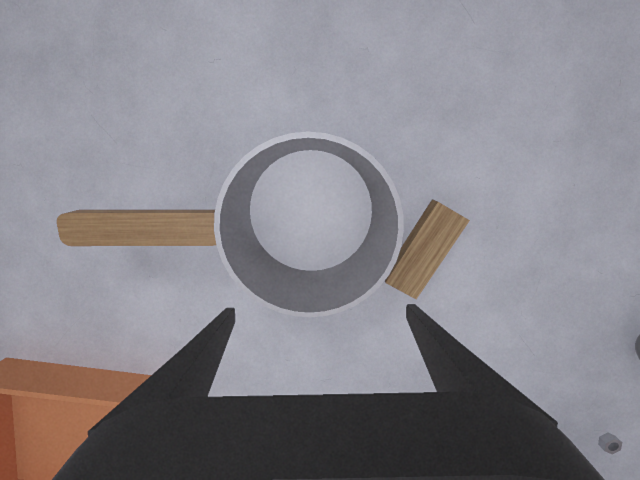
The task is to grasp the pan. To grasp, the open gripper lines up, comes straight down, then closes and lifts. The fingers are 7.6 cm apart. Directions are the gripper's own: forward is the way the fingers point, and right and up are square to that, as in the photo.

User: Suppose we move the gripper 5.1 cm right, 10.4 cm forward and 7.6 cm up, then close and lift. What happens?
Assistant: A finger hits the pan on the way in.

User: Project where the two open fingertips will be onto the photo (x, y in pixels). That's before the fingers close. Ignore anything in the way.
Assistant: (336, 141) and (449, 139)
